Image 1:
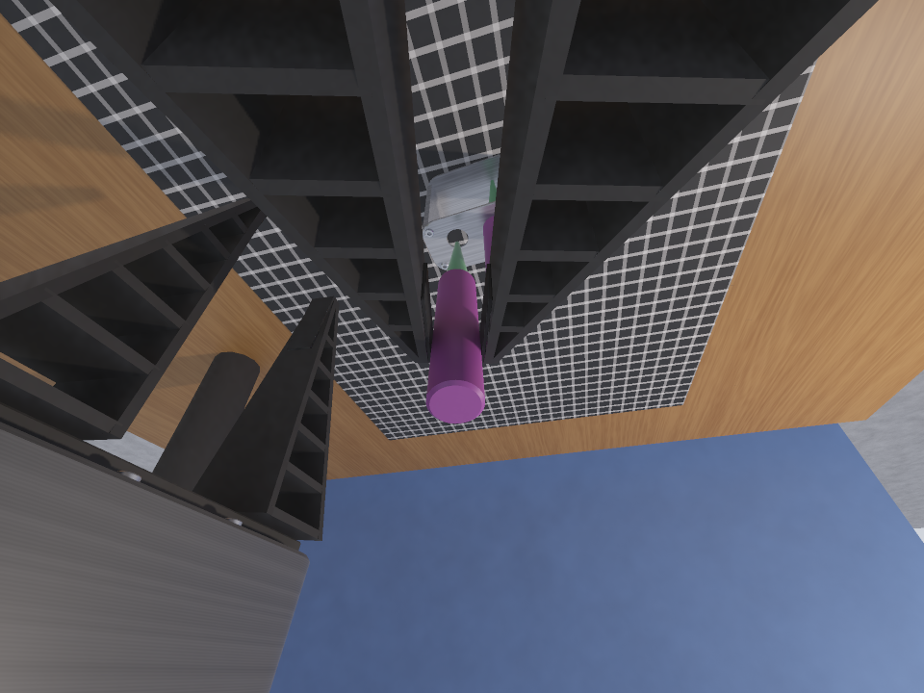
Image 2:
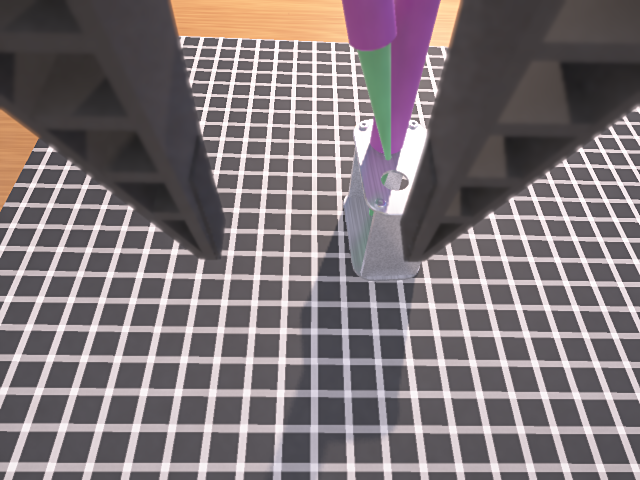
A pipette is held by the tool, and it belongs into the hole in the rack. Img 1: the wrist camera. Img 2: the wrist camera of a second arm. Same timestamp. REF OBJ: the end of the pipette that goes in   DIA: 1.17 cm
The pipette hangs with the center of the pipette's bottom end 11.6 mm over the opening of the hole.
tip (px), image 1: (457, 243)
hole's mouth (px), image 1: (457, 238)
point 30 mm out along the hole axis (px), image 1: (457, 272)
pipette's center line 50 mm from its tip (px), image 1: (456, 284)
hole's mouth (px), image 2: (395, 180)
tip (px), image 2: (388, 158)
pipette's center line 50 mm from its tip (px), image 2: (373, 43)
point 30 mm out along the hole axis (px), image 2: (409, 125)
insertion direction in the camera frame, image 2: [-0.05, 0.59, 0.81]
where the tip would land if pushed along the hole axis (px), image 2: (383, 177)
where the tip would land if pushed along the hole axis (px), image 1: (457, 231)
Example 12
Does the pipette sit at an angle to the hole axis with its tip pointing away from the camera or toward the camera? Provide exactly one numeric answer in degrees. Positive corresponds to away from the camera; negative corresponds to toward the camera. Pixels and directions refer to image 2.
0
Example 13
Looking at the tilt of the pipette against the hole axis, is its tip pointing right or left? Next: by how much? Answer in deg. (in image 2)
right, 15°
